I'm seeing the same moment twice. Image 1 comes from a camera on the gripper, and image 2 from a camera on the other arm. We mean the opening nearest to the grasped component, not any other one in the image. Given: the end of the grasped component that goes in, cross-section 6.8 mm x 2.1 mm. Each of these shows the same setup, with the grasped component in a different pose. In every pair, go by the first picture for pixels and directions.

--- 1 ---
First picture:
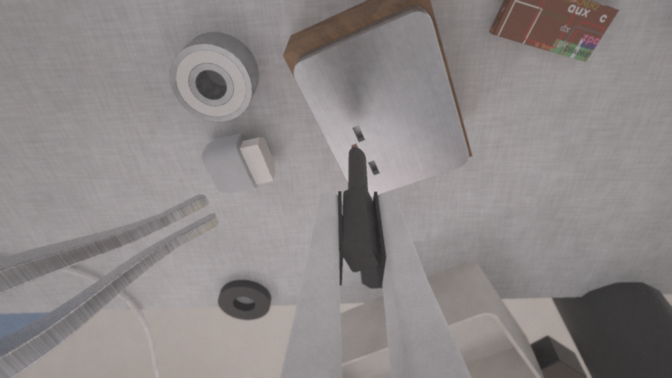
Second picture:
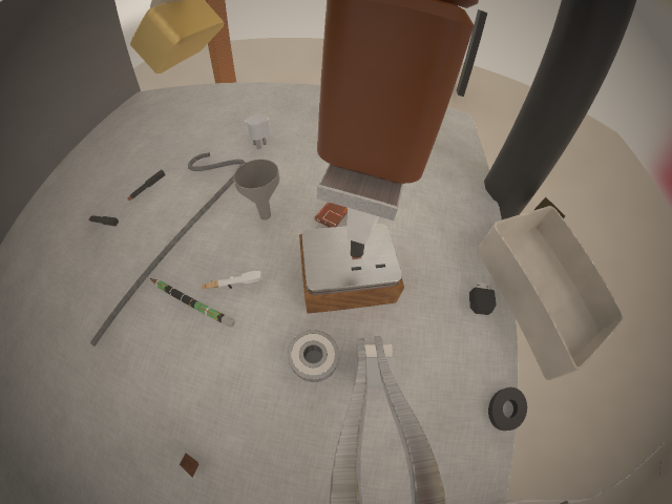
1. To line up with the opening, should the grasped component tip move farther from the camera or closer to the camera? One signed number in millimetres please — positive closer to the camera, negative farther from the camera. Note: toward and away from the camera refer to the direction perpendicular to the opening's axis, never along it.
-1.2
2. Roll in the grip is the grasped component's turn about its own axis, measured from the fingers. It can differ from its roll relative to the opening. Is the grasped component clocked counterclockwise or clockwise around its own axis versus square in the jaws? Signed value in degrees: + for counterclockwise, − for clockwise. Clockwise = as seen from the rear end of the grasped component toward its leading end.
25.9
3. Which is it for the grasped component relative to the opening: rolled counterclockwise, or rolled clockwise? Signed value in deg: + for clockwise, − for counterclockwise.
-1.3
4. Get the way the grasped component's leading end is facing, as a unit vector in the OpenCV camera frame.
[0.03, -0.55, 0.84]
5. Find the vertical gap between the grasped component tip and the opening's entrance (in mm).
16.0

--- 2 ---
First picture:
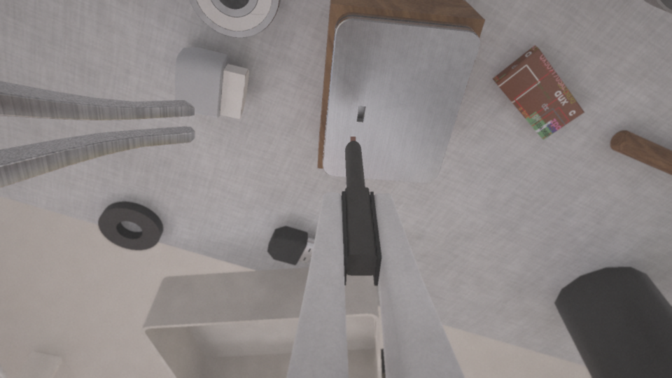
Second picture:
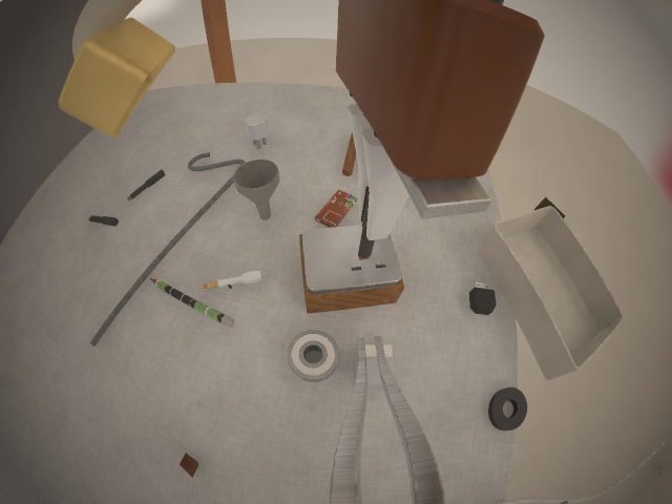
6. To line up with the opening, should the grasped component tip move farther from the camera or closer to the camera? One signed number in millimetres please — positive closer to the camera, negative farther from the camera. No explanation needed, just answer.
1.6
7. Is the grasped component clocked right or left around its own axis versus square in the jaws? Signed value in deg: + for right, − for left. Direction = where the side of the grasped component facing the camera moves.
0.0
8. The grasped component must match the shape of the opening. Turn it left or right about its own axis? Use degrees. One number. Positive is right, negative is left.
4.4
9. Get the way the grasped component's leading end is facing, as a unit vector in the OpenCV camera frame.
[-0.01, -0.62, 0.78]
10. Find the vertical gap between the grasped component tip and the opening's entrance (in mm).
20.1

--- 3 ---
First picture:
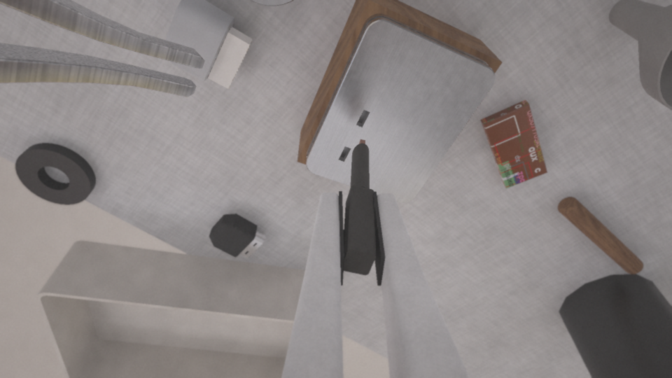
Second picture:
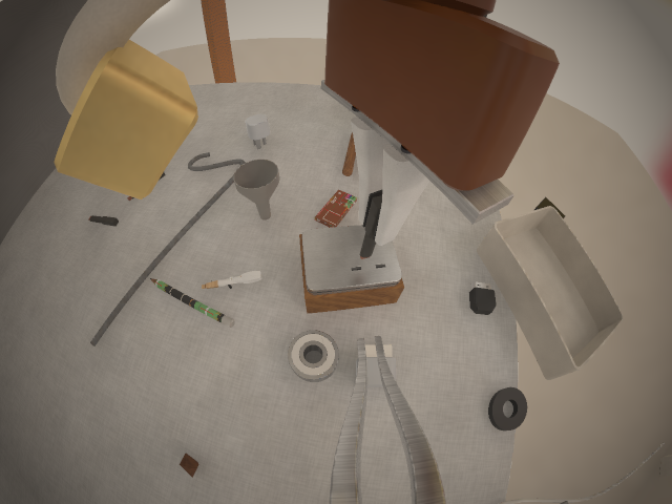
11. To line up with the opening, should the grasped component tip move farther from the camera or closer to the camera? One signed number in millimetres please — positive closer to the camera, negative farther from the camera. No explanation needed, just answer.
4.3
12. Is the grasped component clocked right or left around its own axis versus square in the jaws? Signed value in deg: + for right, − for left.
12.0
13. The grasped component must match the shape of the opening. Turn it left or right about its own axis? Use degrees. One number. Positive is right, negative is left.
9.9
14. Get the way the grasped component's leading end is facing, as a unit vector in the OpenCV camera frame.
[0.06, -0.60, 0.80]
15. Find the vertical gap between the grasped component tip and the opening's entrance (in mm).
14.3
